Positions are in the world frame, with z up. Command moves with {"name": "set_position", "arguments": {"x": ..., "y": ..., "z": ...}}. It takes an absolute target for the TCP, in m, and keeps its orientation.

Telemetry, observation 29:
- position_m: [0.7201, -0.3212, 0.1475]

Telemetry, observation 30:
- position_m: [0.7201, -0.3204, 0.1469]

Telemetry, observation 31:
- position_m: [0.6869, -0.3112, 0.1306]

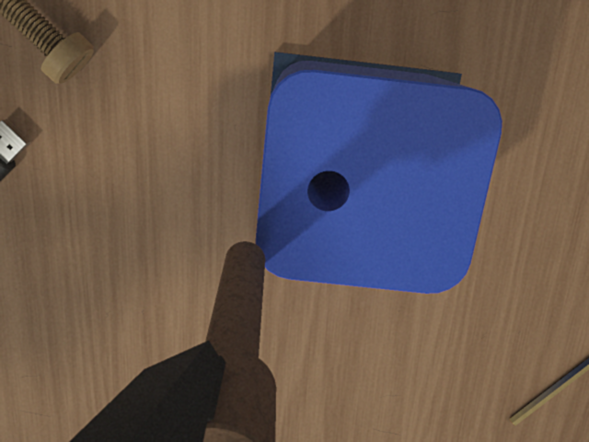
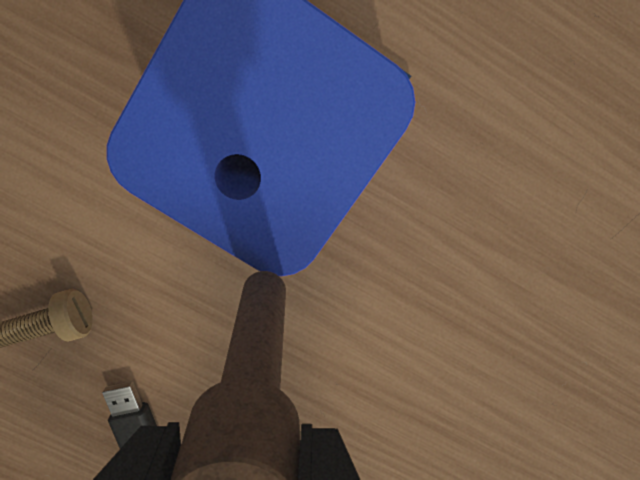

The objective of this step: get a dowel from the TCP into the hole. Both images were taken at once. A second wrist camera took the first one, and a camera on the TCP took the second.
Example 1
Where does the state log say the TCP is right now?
[0.6869, -0.3112, 0.1306]
